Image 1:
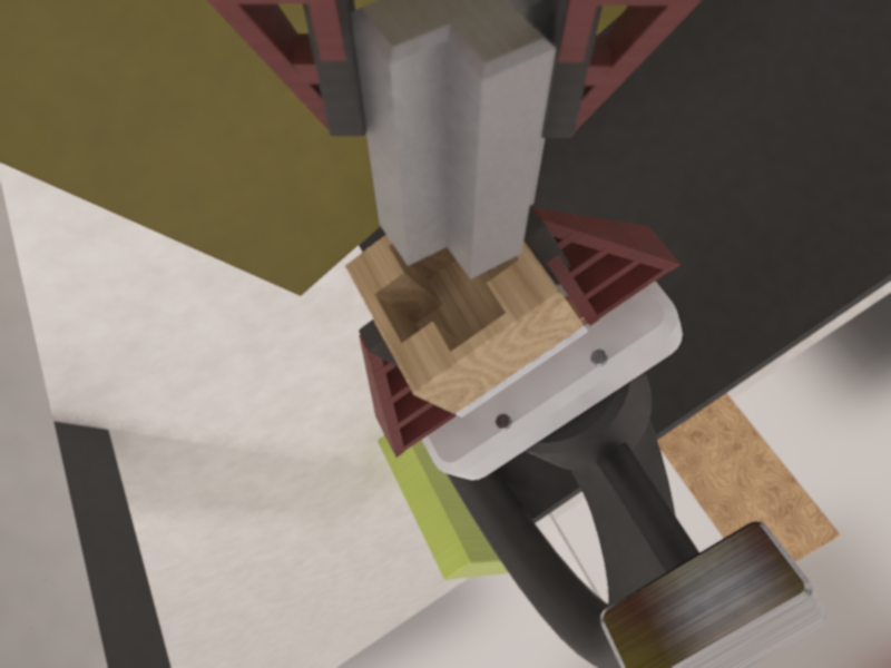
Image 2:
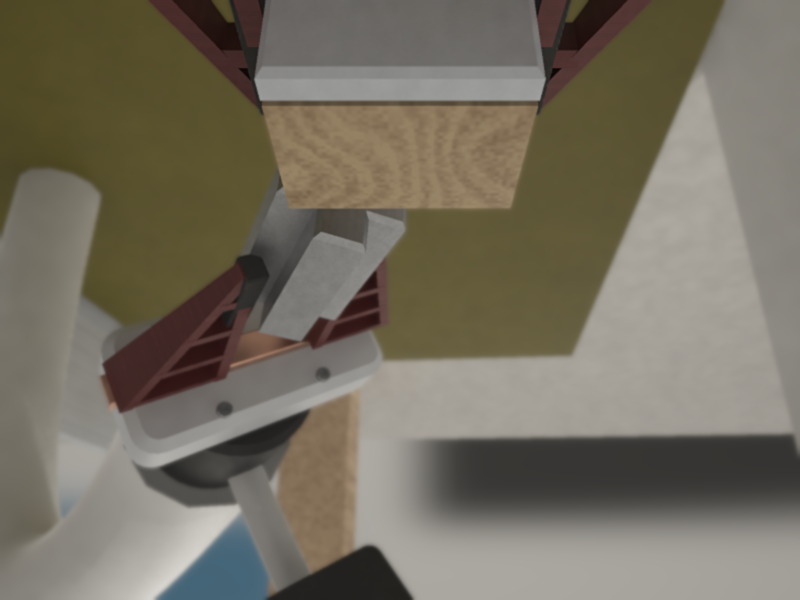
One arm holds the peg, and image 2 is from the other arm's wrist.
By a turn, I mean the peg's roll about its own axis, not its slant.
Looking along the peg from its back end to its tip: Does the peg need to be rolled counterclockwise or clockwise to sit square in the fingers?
Clockwise
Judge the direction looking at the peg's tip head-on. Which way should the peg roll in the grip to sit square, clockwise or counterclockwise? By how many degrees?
Counterclockwise, 31°
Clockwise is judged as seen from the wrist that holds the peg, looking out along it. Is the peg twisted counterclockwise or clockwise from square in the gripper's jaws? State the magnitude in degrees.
Counterclockwise, 31°
